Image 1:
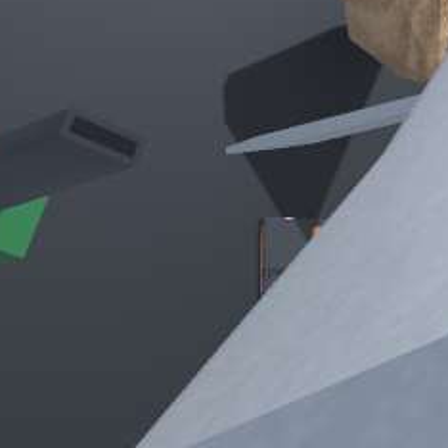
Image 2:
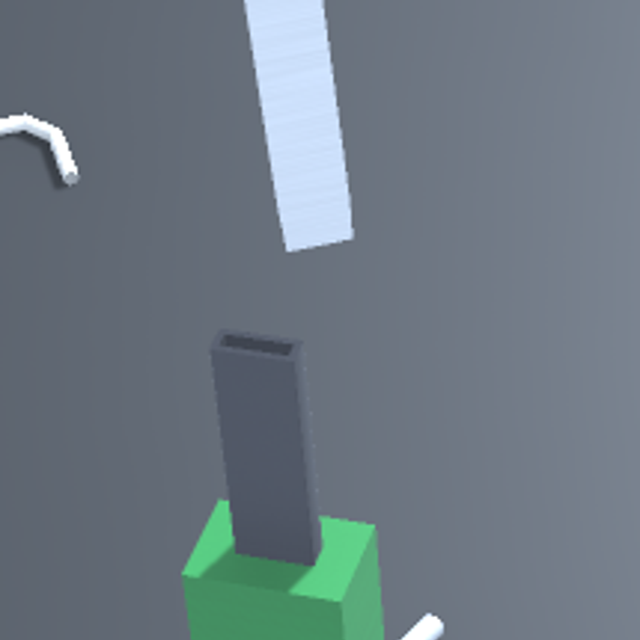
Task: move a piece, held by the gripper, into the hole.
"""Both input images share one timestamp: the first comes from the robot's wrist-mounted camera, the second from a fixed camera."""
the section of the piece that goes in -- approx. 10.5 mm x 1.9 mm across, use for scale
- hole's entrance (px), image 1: [104, 137]
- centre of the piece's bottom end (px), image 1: [254, 147]
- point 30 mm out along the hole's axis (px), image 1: [219, 96]
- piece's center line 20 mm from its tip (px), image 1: [335, 127]
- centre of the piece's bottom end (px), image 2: [319, 243]
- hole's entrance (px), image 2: [256, 344]
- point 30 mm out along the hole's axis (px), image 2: [238, 186]
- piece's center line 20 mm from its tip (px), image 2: [303, 136]
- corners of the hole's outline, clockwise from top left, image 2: [224, 334], [294, 344], [288, 355], [218, 345]
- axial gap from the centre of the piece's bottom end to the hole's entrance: 23 mm
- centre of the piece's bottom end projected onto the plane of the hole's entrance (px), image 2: [330, 363]
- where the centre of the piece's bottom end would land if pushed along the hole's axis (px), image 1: [168, 174]
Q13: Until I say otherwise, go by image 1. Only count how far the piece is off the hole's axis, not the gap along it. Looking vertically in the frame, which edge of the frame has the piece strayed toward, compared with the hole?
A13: The bottom edge
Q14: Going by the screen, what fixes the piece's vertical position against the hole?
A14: Bring it higher
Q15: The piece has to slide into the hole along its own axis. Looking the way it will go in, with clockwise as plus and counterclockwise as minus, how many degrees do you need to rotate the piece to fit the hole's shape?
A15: +27°
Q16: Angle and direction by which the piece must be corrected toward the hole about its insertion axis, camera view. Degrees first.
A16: 27° clockwise
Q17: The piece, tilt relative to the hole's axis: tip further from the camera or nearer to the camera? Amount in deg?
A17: 3° further
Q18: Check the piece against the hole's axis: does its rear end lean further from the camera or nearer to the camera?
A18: nearer
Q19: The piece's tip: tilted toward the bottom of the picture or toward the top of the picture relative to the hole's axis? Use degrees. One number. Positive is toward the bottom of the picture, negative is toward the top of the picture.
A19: -2
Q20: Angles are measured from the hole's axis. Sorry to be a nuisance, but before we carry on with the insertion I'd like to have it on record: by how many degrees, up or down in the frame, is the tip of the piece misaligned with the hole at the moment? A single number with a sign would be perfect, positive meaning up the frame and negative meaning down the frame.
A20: +2°
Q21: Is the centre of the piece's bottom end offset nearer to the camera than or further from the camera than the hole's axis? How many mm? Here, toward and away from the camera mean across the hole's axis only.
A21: 9 mm further
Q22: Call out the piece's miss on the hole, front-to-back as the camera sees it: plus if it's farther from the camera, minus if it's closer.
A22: +9 mm
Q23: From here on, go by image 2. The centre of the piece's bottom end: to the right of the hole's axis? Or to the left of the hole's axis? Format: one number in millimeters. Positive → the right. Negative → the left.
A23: 11
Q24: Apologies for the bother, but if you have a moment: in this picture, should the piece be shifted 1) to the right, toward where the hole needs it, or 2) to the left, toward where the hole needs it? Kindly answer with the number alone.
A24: 2
